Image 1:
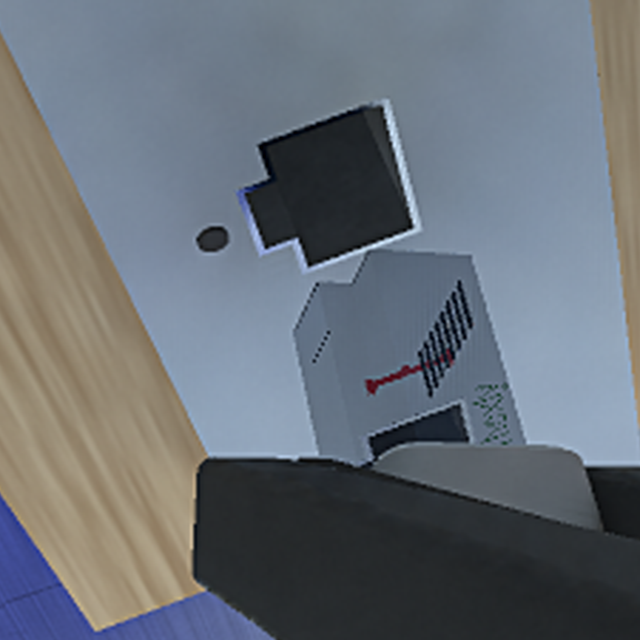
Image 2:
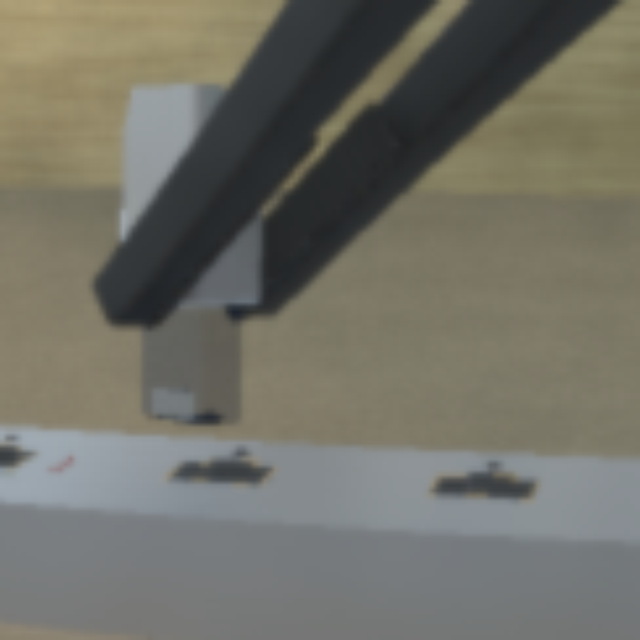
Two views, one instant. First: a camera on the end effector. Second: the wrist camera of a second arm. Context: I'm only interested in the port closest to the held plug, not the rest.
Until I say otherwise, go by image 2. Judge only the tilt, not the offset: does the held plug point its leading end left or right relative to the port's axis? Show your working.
Leading end at (190, 418)
30 mm back along its center line: (191, 183)
If it were straight, that would be at (182, 184)
The difference has a component of 9.2 px right
At about 7.94 px/mm, that's 9.2 / 7.94 = 1.2 mm
Its back end leans asin(1.2 / 30) = 2° that way, so its leading end points left
=> Left

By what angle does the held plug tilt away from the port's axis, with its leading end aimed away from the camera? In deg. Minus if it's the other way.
-6

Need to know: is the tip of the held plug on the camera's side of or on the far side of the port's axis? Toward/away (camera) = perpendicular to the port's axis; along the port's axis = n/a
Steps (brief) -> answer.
Image 2: leading end at (190, 418), port at (221, 473)
Image 1: leading end at (388, 309), port at (343, 189)
Let g be the gap along the axis, d the offset away from image 2's camera, and s the offset to the right in image 2
s ≈ -3.6 mm
In image 2 it looks 7.2 mm out along the axis: 0.95 g + 0.3 d = 7.2
In image 1 it looks -0.3 mm across the axis (right is positive): -0.96 d - 0.27 s = -0.3
Solving: g = 7.2 mm, d = 1.3 mm
=> Far side

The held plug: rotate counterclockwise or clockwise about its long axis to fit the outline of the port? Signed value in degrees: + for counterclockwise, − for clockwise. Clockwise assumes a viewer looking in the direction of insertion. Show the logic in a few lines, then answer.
Across its leading end, its midline runs from (164, 422) to (215, 415)
Matched to the port, that would run from (179, 423) to (201, 413)
So it's rolled about 29° clockwise
=> +29
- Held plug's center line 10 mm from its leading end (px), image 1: (421, 442)
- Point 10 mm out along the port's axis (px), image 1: (393, 308)
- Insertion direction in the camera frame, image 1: [-0.29, -0.74, 0.61]
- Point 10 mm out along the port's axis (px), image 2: (218, 398)
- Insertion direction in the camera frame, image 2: [0.00, 0.98, 0.19]
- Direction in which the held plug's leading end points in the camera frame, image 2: [-0.02, 1.00, 0.07]
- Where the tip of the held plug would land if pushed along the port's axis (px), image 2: (193, 471)
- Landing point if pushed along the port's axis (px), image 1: (353, 226)
